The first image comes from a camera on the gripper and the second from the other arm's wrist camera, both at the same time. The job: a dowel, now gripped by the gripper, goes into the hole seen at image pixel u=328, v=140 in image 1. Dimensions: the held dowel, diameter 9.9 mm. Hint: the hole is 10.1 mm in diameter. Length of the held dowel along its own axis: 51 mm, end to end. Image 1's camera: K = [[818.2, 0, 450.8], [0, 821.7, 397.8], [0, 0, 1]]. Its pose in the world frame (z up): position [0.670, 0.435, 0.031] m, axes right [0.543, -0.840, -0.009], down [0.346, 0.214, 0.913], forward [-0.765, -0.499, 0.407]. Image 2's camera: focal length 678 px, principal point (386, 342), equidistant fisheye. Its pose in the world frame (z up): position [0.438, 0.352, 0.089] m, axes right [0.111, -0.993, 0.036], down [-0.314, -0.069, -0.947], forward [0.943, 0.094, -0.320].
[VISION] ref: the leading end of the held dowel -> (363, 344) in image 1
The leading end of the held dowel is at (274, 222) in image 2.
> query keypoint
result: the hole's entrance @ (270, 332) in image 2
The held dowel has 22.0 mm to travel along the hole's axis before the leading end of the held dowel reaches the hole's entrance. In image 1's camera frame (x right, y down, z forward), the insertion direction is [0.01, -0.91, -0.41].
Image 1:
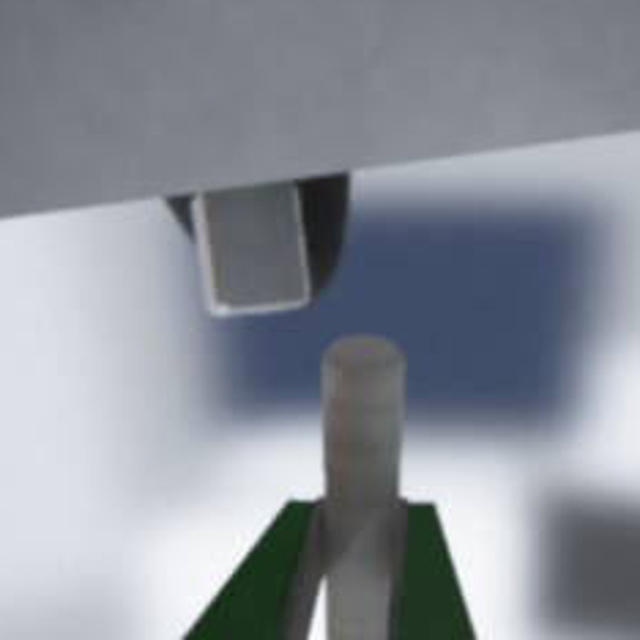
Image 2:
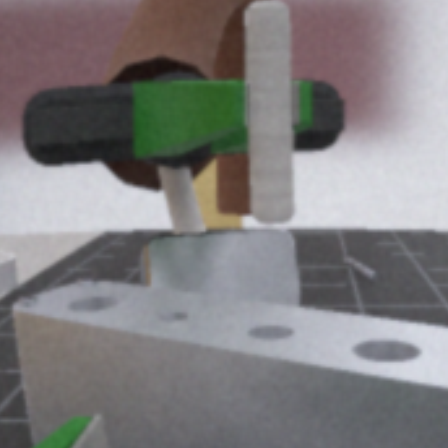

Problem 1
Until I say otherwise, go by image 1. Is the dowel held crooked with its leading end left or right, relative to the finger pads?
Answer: Right
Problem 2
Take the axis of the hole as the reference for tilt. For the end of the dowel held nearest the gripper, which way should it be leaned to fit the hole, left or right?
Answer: right
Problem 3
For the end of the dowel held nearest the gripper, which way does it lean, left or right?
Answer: left
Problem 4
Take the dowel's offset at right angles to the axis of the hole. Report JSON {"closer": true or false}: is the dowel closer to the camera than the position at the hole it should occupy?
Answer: {"closer": true}
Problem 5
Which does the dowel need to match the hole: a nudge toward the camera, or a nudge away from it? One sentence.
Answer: It needs a nudge away from the camera.
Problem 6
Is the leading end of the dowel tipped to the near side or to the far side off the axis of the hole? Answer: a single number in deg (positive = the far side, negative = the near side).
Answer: 1
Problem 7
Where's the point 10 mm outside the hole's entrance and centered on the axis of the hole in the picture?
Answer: (332, 221)
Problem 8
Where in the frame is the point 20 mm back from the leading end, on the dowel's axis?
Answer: (362, 490)
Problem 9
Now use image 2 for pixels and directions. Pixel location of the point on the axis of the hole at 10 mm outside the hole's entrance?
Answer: (270, 287)
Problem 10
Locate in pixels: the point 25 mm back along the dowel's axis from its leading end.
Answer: (269, 113)
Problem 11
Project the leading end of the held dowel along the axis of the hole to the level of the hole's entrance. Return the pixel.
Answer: (274, 314)
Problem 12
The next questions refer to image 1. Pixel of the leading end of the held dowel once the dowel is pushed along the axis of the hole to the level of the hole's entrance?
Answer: (357, 154)
